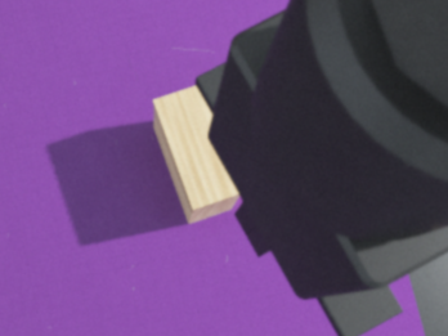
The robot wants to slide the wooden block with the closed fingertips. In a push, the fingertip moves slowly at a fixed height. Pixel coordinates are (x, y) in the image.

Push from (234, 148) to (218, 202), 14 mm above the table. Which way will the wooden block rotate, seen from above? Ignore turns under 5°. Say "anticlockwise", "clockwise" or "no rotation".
clockwise
